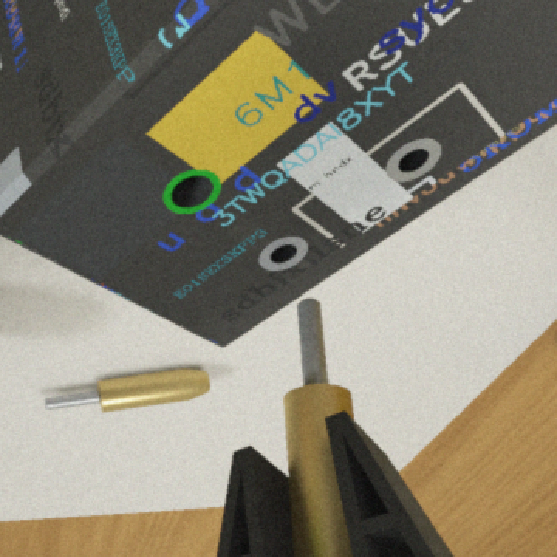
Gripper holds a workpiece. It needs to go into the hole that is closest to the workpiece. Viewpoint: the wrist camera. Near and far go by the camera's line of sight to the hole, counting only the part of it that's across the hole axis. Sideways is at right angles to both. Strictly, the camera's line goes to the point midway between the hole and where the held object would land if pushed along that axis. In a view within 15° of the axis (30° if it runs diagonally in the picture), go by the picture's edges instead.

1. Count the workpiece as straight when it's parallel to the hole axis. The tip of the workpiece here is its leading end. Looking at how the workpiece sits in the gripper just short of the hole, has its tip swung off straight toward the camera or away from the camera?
Its tip has swung 3° toward the camera.

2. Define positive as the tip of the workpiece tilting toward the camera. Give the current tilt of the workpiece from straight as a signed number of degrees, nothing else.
3

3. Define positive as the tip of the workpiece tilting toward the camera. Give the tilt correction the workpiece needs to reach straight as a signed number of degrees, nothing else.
-3

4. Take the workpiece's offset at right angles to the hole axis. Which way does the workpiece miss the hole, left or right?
right

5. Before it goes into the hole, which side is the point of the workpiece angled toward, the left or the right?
It's angled toward the right.

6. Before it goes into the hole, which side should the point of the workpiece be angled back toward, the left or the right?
It should be angled back toward the left.

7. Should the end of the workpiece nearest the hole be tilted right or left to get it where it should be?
left

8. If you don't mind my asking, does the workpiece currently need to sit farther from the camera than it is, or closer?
closer

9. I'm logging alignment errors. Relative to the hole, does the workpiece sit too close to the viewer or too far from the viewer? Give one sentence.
It sits too far from the viewer.

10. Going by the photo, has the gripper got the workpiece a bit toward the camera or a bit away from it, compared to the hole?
A bit away from the camera, 4.0 mm.
